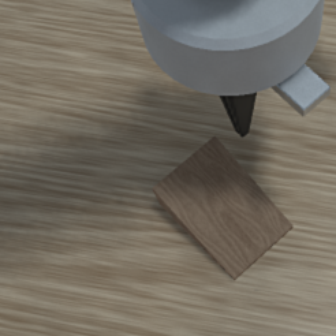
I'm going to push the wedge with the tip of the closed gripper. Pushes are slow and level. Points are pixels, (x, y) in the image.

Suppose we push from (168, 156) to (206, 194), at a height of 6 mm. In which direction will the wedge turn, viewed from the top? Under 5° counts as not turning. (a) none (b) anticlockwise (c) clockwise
a
